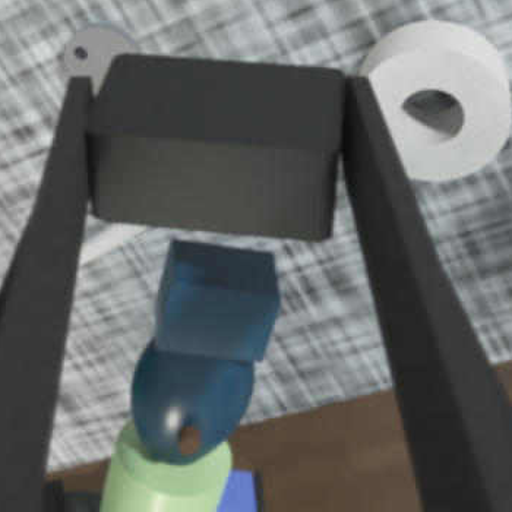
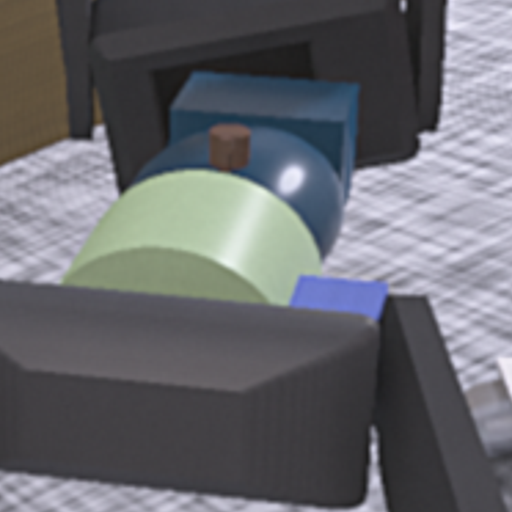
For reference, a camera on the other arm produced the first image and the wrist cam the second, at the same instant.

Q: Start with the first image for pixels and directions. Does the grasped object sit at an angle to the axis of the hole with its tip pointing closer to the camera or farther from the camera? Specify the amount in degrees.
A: Farther, 3°
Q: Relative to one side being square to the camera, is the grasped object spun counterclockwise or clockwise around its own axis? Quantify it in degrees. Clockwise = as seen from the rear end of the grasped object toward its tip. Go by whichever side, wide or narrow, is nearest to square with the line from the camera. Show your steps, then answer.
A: Across its tip, its midline runs from [174, 259] to [276, 273]
Square to the camera, that would run from [175, 251] to [276, 281]
So it's rolled about 14° clockwise
Final answer: Clockwise, 14°
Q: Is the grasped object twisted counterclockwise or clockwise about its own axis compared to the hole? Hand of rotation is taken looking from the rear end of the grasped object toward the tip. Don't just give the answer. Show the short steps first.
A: Across its tip, its midline runs from [174, 259] to [276, 273]
Matched to the hole, that would run from [175, 253] to [276, 280]
So it's rolled about 11° clockwise
Final answer: Clockwise
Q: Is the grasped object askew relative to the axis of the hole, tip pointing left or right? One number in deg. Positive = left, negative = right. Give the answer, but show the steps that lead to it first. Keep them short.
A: Tip at [225, 266]
50 mm back along its center line: [160, 500]
If it were straight, that would be at [225, 490]
The difference has a component of 65.3 px left
At about 6.01 px/mm, that's 65.3 / 6.01 = 10.9 mm
Its rear end leans asin(10.9 / 50) = 13° that way, so its tip points right
Final answer: -13
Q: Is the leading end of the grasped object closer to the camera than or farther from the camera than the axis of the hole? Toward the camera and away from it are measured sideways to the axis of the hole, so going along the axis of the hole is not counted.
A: Closer
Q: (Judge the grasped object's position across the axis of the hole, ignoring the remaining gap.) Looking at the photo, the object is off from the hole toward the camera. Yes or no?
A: Yes
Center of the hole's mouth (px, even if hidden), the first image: [205, 196]
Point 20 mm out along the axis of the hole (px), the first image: [206, 302]
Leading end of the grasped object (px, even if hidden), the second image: [274, 127]
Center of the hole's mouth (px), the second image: [239, 107]
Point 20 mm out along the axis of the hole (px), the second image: [251, 183]
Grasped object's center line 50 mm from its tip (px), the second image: [174, 335]
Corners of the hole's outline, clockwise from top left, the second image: [152, 74], [309, 44], [324, 140], [171, 168]
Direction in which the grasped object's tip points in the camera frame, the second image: [0.22, -0.41, 0.88]
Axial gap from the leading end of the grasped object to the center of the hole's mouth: 11.1 mm
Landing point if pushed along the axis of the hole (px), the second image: [266, 87]
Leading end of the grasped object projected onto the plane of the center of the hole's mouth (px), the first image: [225, 205]
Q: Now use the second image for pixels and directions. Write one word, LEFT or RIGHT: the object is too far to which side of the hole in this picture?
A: RIGHT
